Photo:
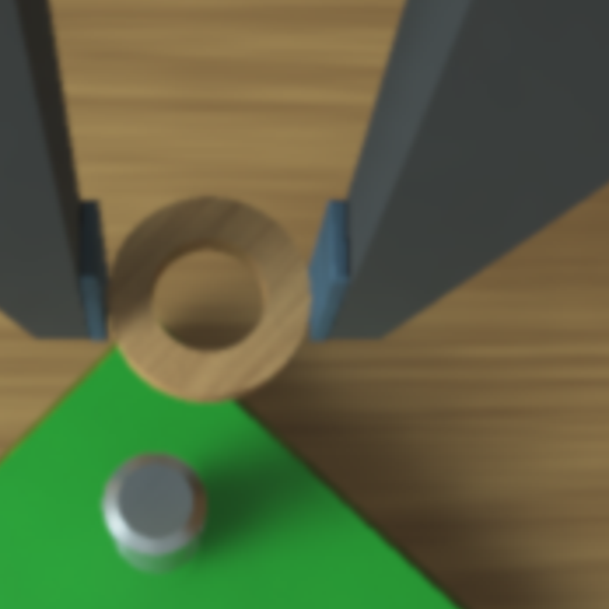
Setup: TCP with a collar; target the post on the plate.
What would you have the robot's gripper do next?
Tilt the collar's back end 4° toward the top of the picture, pivoting on its leading end. Shift the collar 7.4 mm to the left and 26.2 mm toward the bottom of the picture. Then push it straight on.
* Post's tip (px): (154, 501)
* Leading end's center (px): (208, 305)
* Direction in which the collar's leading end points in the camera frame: [0.01, 0.21, 0.98]
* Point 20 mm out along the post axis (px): (152, 480)
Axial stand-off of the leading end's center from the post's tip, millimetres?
Unclear from nearly end-on: probably 0 to 18 mm. A look from the side would help.
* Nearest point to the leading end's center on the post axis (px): (154, 492)
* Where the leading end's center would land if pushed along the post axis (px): (206, 322)
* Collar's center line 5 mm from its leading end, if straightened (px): (208, 295)
